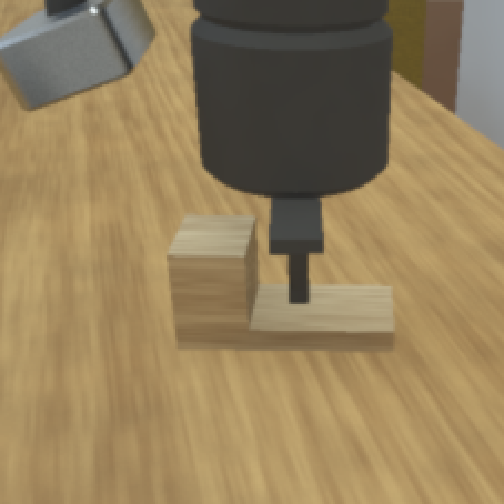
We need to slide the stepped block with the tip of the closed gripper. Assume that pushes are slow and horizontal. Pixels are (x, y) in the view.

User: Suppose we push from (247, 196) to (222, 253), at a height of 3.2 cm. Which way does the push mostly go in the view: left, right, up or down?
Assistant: down

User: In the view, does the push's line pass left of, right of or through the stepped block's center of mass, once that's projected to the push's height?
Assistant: Left of it

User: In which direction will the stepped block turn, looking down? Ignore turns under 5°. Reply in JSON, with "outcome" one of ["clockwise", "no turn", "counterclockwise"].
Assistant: {"outcome": "counterclockwise"}
